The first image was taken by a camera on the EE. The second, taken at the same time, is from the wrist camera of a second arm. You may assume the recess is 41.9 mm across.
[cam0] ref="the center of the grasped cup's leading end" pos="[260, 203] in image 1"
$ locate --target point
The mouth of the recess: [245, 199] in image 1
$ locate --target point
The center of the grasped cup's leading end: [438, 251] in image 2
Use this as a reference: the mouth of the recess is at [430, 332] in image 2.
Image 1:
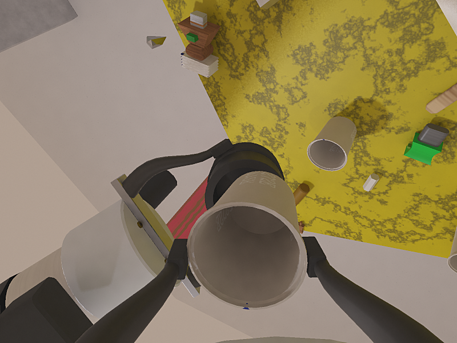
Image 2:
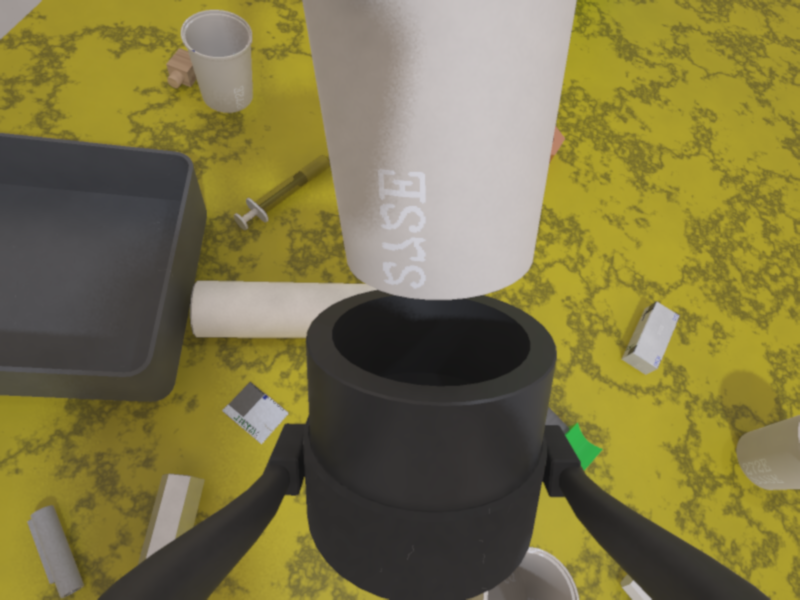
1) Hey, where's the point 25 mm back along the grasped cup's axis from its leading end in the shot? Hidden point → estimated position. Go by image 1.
[254, 223]
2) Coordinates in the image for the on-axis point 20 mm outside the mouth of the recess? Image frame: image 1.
[245, 212]
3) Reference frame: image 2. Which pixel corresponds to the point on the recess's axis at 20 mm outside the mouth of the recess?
[436, 242]
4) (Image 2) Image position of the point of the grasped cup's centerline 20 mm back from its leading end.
[438, 160]
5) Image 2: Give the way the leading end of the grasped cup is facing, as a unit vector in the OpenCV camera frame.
[0.04, 0.85, 0.52]
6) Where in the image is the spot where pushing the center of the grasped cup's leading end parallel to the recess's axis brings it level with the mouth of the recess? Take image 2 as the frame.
[434, 314]
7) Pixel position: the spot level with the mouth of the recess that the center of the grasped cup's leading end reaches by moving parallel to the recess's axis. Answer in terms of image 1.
[259, 194]
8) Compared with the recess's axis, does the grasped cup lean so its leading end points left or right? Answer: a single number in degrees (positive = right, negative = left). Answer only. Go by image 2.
4
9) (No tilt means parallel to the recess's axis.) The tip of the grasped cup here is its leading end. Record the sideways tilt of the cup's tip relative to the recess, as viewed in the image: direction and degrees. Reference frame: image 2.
Right, 4°
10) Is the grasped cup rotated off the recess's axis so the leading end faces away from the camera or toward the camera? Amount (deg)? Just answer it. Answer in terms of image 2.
Away, 8°
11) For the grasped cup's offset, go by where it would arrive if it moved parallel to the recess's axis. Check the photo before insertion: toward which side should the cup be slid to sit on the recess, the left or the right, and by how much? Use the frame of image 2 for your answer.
The left, 0.6 mm
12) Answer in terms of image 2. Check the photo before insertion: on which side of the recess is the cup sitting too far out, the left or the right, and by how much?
The right, 0.6 mm
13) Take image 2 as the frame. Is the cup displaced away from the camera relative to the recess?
Yes
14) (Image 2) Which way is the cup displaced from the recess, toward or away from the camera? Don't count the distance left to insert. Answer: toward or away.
away
